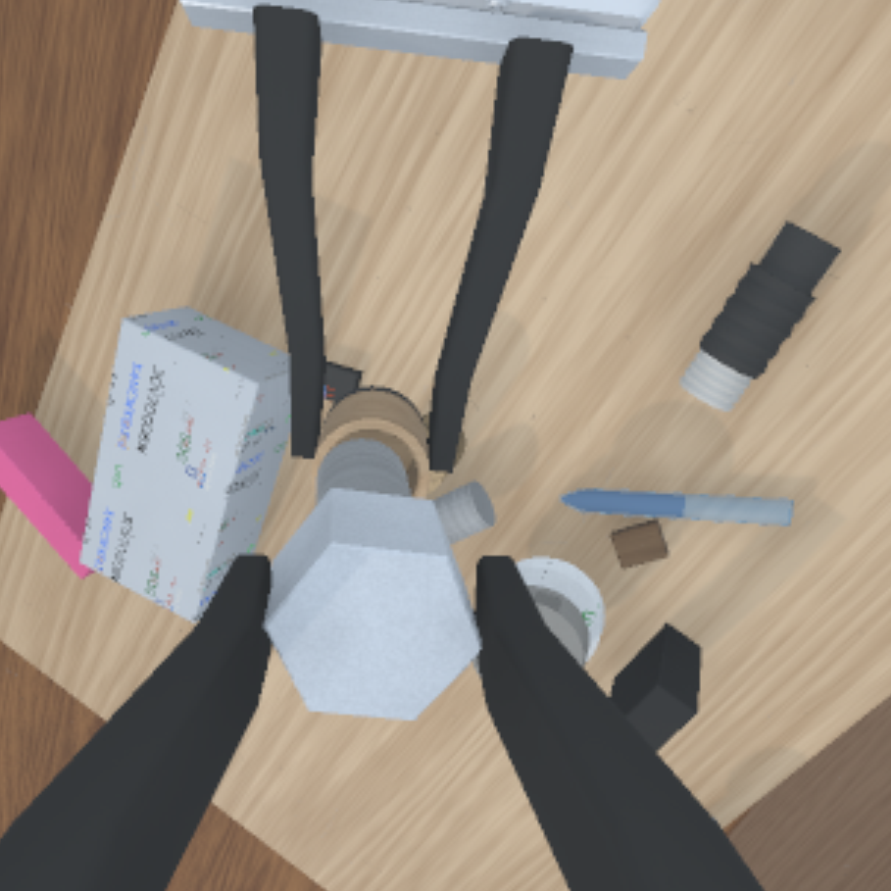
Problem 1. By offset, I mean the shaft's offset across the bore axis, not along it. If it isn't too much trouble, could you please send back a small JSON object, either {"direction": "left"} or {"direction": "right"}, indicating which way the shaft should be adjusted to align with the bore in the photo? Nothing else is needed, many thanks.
{"direction": "right"}
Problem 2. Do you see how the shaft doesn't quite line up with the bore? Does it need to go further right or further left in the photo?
It needs to go further right.
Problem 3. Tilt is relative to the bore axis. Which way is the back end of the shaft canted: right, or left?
It's canted right.
